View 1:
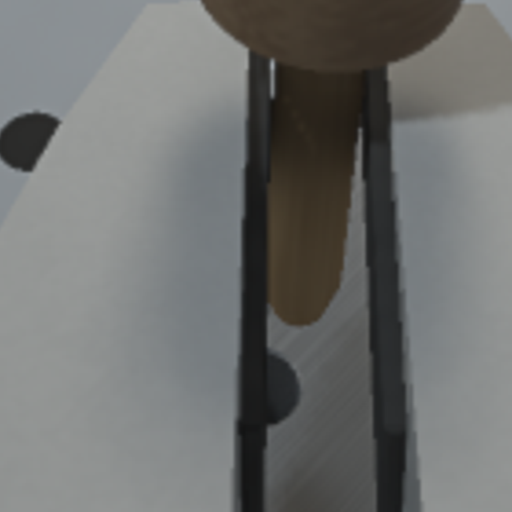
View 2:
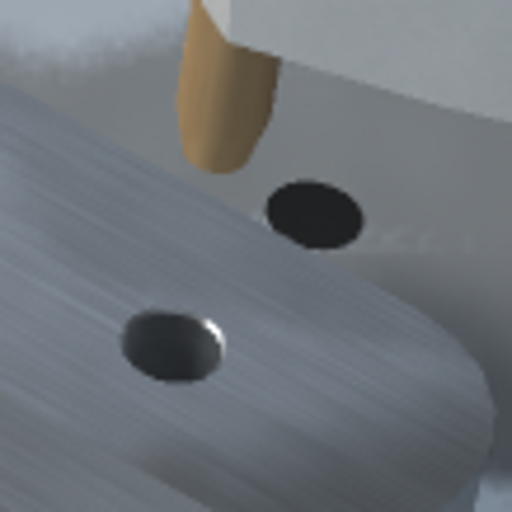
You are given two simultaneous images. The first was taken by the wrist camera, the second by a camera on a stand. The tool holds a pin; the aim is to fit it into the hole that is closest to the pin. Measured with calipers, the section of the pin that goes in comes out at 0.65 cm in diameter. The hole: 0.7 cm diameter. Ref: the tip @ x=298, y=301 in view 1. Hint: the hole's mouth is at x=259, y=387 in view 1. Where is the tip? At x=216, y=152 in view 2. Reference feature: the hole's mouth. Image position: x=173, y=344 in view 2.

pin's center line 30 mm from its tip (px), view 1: x=321, y=52
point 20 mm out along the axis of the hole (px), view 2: x=212, y=130
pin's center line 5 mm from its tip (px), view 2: x=226, y=93
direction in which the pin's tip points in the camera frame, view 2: [-0.14, 0.67, 0.73]
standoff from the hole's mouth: 15.0 mm
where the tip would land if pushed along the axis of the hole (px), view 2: x=186, y=311
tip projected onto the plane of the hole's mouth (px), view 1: x=298, y=403

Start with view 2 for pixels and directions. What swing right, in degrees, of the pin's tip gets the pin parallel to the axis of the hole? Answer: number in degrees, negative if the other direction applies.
-1

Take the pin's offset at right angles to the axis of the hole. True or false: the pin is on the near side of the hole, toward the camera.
False

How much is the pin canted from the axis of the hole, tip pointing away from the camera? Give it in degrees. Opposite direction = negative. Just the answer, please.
-3

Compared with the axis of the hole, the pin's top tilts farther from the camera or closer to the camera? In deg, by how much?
farther, 3°

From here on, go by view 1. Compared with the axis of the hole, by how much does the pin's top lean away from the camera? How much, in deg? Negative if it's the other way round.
0
